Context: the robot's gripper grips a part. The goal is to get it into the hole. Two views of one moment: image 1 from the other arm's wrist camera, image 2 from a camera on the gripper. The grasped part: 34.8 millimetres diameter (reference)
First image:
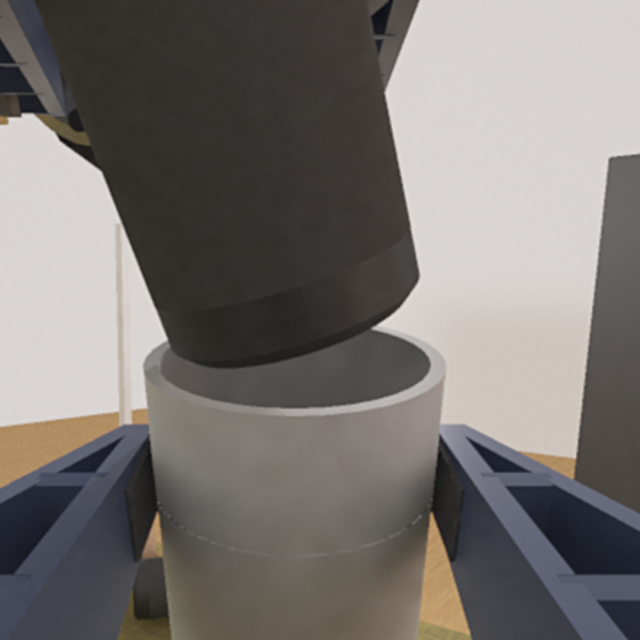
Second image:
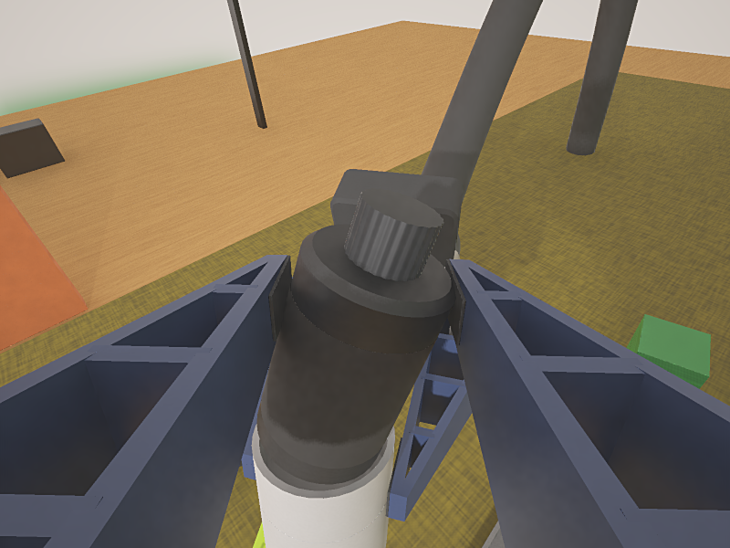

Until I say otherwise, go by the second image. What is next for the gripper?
Swing the part's rear end 15° to the left and 5° further from the camera, pivoting on its leading end. Move the part 1 mm to the right and 3 mm further from the camera. Then push it straight in.
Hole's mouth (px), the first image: [294, 356]
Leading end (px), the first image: [296, 319]
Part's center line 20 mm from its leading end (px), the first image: [251, 167]
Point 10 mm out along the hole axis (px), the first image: [294, 282]
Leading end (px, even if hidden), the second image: [319, 428]
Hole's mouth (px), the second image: [324, 431]
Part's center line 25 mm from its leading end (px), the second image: [344, 361]
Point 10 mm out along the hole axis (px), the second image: [323, 405]
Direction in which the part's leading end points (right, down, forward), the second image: [-0.30, 0.83, 0.47]
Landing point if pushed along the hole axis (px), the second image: [320, 439]
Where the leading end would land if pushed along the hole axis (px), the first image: [296, 350]
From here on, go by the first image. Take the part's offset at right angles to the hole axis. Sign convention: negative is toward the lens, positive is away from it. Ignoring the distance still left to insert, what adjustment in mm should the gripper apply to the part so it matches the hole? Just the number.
-3
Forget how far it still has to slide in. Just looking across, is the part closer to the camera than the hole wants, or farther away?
farther away
